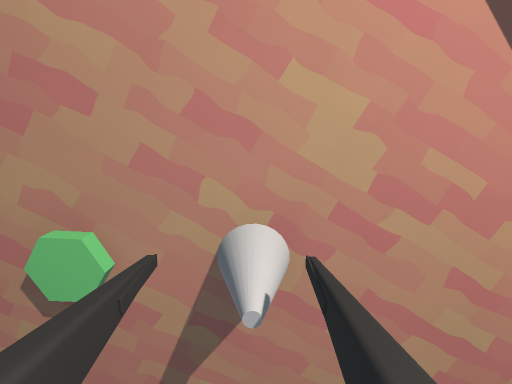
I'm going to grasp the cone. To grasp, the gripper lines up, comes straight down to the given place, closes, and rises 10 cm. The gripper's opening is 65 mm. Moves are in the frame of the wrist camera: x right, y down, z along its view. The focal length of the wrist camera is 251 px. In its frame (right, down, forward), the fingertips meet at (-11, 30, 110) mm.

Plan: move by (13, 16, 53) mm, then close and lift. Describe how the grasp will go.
It's held firmly, and lifts cleanly.

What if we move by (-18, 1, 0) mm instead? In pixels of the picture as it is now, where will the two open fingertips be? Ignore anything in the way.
(115, 261) and (264, 262)

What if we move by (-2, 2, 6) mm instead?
(158, 259) and (299, 260)

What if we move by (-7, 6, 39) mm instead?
(171, 251) and (280, 252)

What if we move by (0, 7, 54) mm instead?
(189, 247) and (289, 248)

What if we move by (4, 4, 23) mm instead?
(181, 256) and (304, 257)
